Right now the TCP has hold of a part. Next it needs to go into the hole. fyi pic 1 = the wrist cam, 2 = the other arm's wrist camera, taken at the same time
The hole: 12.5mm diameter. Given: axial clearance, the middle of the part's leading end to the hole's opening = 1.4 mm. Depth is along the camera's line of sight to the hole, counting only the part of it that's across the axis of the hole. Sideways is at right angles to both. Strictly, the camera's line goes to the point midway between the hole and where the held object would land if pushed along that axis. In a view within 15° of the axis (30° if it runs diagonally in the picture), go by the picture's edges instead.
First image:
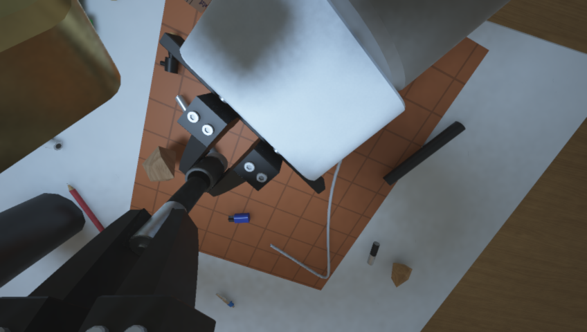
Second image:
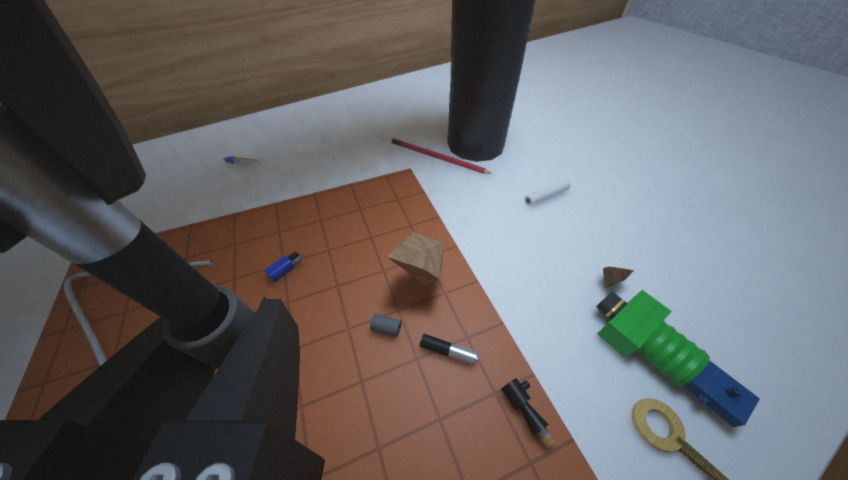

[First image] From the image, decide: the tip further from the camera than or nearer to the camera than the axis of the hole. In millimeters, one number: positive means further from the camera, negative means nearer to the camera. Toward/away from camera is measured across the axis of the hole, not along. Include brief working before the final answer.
The first image: tip at [197, 184], hole at [198, 181]
The second image: tip at [195, 305], hole at [199, 314]
Let g be the gap along the axis, d the offset away from the first image's camera, and s the offset to the right in the first image
s ≈ 0.8 mm
In the first image it looks 2.1 mm out along the axis: 0.56 g + 0.83 d = 2.1
In the second image it looks -1.0 mm across the axis (down is positive): -0.88 d + 0.47 s = -1.0
Solving: g = 1.4 mm, d = 1.6 mm
Answer: 1.6
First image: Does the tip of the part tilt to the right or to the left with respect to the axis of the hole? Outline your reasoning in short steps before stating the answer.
Tip at [197, 184]
30 mm back along its center line: [166, 220]
If it were straight, that would be at [165, 217]
The difference has a component of 2.9 px to the right
At about 2.58 px/mm, that's 2.9 / 2.58 = 1.1 mm
Its tail end leans asin(1.1 / 30) = 2° that way, so its tip points to the left
Answer: Left
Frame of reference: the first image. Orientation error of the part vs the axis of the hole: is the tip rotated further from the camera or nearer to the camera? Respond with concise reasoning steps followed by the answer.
If it were straight, the part would be seen about 35° from end-on
It's seen about 37° from end-on
Its tail end leans 37 - 35 = 2° further from the camera, so its tip points nearer to the camera
Answer: Nearer
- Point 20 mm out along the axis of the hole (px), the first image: [180, 199]
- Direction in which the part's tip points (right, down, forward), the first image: [-0.01, -0.40, 0.92]
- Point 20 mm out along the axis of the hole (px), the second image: [129, 266]
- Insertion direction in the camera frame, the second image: [0.00, 0.61, 0.79]
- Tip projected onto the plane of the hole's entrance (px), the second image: [199, 308]
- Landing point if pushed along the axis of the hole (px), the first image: [198, 183]
